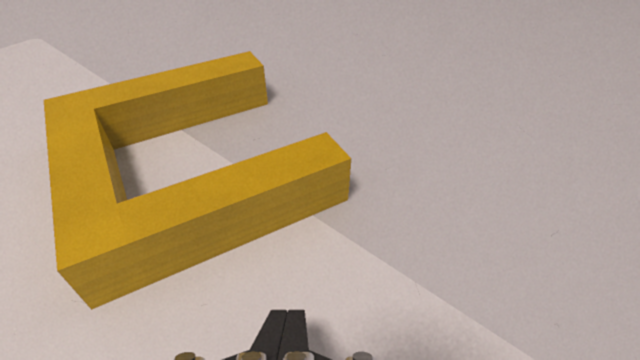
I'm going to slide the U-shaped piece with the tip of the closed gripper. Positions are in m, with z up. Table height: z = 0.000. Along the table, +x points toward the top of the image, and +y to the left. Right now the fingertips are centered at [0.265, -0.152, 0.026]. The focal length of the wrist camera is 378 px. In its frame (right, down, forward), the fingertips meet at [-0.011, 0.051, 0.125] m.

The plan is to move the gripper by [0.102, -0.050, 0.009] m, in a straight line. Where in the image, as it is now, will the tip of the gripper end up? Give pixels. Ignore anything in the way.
[398, 127]

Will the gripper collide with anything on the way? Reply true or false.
false

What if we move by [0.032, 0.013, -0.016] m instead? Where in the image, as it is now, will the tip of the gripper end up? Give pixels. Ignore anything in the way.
[262, 274]

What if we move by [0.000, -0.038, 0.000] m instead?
[402, 333]
